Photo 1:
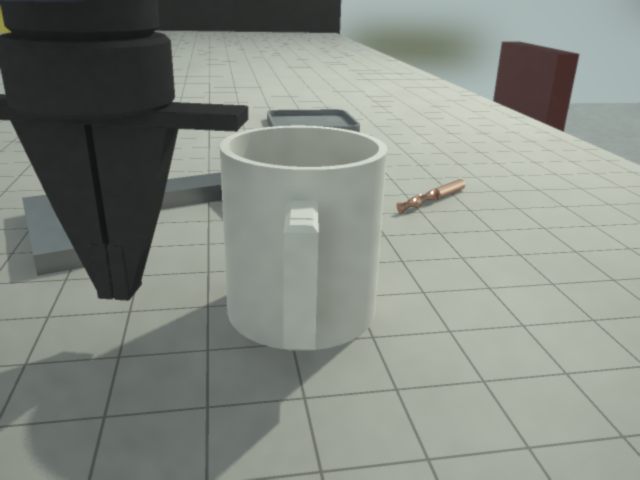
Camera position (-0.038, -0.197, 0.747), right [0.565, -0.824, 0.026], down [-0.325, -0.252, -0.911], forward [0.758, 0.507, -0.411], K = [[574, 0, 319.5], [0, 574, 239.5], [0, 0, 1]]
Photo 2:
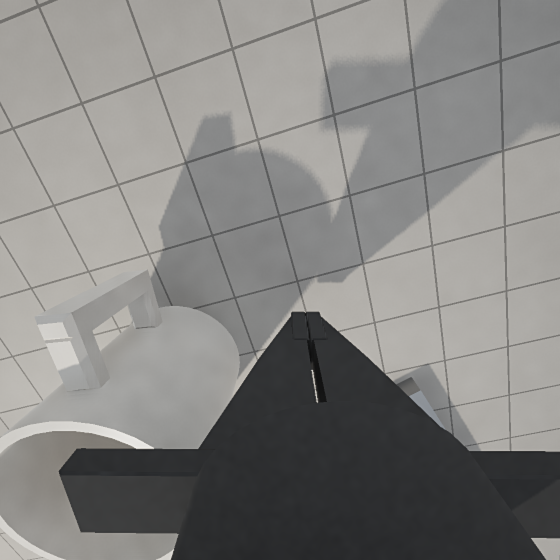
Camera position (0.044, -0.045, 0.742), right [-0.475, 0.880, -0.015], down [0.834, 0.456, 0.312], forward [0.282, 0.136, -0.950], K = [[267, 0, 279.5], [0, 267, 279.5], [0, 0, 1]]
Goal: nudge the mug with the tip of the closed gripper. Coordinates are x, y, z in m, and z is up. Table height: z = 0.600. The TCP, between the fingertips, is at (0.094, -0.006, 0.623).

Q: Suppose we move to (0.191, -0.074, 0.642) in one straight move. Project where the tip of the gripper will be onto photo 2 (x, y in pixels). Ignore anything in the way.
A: (89, 437)

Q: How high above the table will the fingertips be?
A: 0.042 m

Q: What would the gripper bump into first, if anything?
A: The mug
